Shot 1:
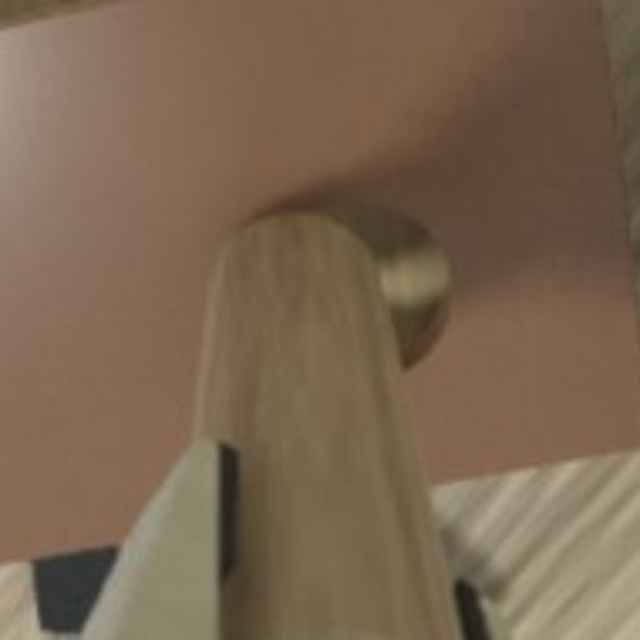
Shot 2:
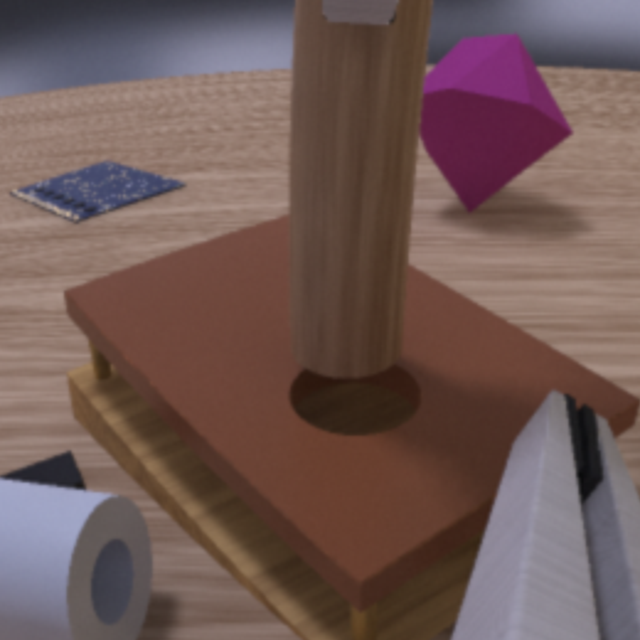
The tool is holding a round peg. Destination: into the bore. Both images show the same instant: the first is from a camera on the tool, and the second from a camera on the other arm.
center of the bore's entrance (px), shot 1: (354, 296)
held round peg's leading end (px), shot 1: (294, 296)
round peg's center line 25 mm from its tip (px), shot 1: (299, 365)
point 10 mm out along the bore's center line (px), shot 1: (359, 321)
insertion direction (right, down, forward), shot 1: [-0.02, -0.50, 0.87]
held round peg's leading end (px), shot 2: (346, 345)
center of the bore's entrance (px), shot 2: (355, 393)
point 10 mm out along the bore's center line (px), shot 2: (356, 354)
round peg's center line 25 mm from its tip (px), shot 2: (349, 242)
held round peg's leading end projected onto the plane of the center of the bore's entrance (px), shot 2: (345, 369)
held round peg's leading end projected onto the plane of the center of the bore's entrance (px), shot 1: (293, 281)
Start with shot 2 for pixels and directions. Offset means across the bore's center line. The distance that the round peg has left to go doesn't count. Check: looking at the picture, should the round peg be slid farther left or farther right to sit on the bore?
Farther right
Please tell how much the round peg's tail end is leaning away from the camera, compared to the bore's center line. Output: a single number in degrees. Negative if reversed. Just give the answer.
0
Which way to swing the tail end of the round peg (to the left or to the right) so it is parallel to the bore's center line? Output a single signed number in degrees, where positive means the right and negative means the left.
0
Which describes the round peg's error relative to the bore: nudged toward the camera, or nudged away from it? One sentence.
It's nudged away from the camera.
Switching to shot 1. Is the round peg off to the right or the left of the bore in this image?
The left
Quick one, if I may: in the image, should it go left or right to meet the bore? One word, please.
right
